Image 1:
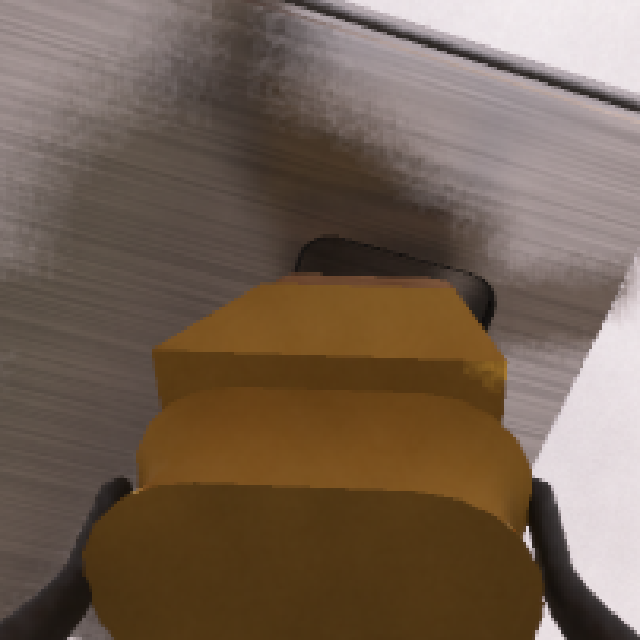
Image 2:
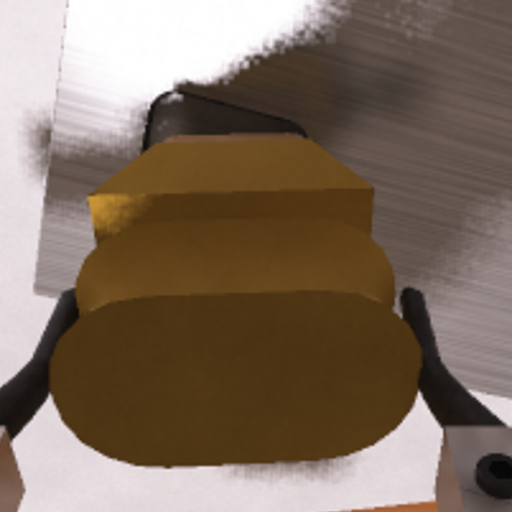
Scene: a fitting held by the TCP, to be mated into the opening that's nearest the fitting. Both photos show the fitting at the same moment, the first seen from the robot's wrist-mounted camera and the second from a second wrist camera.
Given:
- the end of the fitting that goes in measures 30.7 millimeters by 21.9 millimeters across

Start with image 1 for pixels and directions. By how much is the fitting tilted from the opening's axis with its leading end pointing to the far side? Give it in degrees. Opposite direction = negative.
4

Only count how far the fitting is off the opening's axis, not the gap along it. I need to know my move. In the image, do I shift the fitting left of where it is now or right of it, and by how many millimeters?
Right of it, 3.3 mm

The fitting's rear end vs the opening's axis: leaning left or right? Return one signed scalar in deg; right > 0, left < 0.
-3

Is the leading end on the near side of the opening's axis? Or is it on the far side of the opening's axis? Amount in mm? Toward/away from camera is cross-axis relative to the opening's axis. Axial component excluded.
Near side, 1.3 mm

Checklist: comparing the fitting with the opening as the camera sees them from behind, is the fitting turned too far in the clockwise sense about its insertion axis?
No

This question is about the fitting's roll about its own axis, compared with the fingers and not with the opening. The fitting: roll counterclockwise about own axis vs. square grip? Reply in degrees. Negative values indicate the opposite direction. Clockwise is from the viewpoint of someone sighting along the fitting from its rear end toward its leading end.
0
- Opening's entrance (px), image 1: [386, 322]
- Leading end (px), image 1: [365, 336]
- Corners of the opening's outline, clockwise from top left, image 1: [307, 233], [500, 285], [455, 400], [279, 356]
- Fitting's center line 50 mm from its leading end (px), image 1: [328, 517]
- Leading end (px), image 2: [236, 182]
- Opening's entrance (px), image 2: [222, 163]
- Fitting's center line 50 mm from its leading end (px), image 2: [238, 322]
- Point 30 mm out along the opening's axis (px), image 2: [213, 218]
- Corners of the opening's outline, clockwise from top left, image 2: [156, 88], [311, 130], [281, 231], [136, 196]
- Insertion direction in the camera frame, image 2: [-0.03, -0.50, 0.87]
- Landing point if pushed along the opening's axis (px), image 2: [237, 170]
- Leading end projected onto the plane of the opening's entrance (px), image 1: [367, 314]

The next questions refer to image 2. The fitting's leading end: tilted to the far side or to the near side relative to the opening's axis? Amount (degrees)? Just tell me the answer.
Near side, 4°

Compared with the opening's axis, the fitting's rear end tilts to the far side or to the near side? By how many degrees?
Far side, 4°
